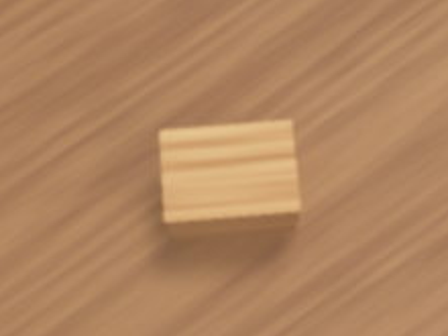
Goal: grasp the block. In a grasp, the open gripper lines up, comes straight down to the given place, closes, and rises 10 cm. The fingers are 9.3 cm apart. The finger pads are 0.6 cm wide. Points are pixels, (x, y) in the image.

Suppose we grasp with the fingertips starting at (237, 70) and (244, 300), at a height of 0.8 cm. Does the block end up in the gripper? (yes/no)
yes
